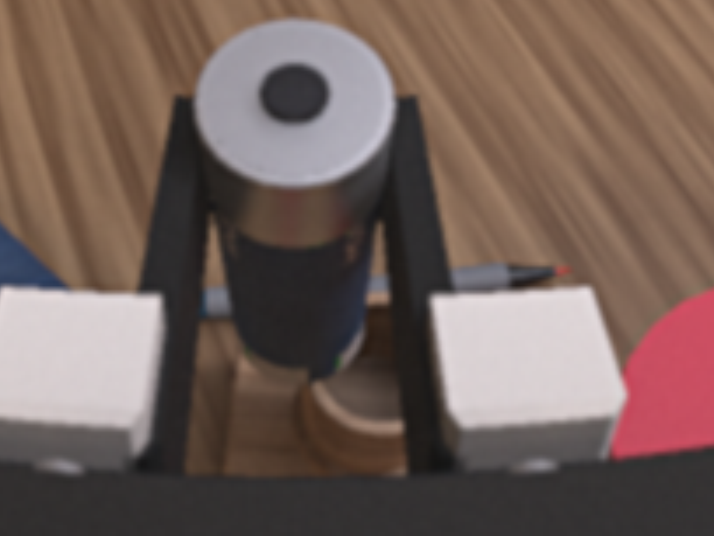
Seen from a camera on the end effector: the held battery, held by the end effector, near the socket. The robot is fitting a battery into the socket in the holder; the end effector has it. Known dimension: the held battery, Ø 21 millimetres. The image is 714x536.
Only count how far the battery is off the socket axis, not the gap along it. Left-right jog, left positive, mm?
-15 mm

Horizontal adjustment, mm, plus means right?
15 mm

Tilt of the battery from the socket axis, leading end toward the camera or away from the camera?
Away

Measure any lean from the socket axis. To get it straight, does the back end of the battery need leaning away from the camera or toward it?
Away from the camera

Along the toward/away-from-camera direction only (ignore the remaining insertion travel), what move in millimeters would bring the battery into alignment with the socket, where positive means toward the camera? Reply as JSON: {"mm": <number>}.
{"mm": 3}

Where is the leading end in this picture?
[298, 325]

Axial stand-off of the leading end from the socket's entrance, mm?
4 mm

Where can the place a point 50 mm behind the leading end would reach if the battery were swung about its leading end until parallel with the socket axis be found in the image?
[299, 172]

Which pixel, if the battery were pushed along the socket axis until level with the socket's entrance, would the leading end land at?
[298, 334]

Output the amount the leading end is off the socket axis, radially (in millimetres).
15 mm
